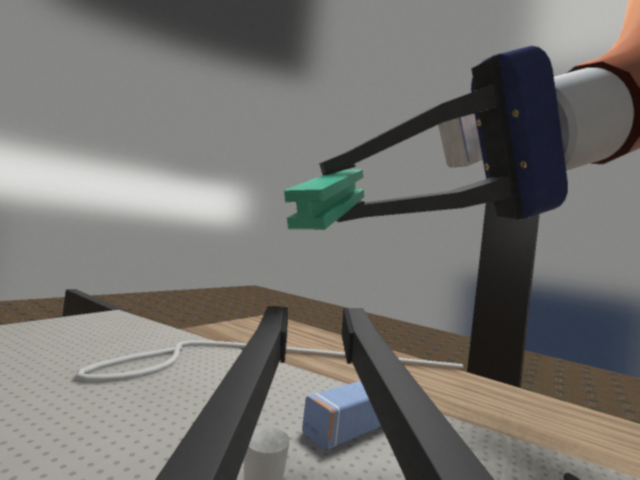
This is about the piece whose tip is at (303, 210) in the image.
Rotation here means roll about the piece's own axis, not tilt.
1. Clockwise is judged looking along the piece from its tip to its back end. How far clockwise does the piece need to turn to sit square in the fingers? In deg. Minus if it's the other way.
-11
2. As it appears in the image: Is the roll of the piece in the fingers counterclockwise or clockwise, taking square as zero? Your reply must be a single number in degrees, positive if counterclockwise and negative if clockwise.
-11
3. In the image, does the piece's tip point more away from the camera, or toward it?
Toward
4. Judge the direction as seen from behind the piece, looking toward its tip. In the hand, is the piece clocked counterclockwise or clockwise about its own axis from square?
Counterclockwise
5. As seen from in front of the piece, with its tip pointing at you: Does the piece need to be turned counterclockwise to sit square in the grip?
Yes
